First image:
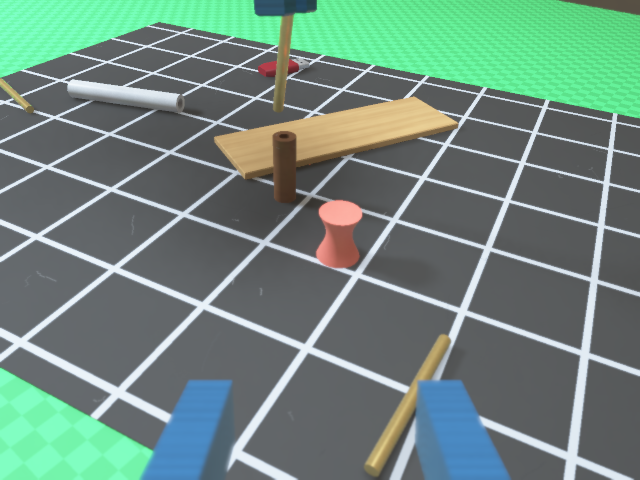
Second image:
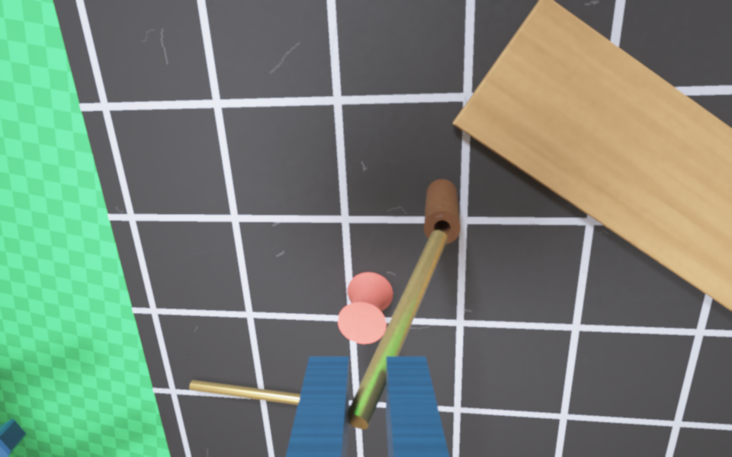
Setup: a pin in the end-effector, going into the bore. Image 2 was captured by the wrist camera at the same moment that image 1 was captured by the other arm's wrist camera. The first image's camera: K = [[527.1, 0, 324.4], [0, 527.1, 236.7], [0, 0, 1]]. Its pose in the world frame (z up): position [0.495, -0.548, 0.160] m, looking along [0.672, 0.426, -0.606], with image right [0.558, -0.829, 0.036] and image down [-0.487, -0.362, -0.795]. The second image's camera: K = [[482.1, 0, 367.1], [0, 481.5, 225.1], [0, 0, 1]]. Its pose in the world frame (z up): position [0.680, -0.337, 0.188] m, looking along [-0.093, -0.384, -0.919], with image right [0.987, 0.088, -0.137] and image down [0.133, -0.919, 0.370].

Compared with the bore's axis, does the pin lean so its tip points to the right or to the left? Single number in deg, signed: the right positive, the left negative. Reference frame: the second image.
15
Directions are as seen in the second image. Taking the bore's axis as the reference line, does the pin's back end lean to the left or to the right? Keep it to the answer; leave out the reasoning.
Left
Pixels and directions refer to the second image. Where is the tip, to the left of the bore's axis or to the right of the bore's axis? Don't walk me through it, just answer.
Left
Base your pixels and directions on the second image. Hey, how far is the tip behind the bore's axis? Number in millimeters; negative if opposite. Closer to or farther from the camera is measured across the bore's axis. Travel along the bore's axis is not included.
-3
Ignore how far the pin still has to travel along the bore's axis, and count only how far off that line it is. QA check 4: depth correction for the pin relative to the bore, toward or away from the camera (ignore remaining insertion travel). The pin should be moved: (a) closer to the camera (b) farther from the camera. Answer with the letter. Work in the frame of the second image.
b
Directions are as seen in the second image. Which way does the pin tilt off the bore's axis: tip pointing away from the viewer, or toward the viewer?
Toward
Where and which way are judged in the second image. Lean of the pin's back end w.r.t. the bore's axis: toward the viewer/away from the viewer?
Away
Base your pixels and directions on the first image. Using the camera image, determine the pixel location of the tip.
[278, 108]
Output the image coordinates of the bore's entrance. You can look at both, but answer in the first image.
[284, 136]
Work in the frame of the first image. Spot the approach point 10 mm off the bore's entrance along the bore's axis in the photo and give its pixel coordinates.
[284, 118]
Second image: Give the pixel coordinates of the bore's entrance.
[442, 227]
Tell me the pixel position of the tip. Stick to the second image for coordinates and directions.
[439, 237]
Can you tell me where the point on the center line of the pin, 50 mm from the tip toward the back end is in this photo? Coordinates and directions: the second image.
[380, 367]
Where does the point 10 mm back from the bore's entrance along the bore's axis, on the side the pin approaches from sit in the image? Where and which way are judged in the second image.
[442, 239]
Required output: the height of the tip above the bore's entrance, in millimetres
15 mm
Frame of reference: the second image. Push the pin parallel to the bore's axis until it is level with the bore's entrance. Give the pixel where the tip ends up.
[439, 219]
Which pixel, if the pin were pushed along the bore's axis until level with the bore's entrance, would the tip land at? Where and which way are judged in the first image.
[278, 135]
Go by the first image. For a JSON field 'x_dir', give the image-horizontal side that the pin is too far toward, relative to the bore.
left
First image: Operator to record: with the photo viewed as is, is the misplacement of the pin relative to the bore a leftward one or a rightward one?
Leftward
